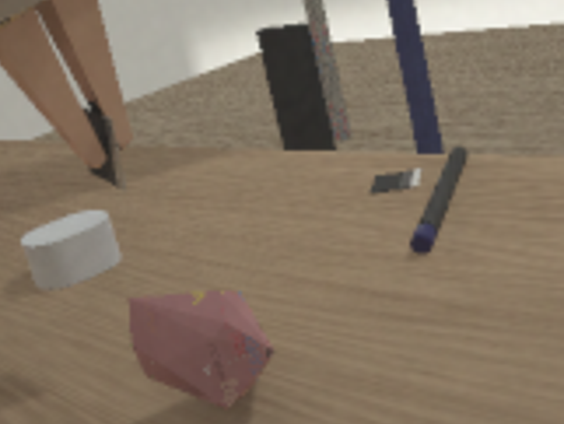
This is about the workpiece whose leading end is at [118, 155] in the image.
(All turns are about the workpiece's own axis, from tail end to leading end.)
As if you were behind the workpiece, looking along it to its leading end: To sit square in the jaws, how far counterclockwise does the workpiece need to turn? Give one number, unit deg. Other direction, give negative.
-17.0
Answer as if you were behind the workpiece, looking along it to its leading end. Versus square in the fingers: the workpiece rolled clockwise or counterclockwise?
counterclockwise
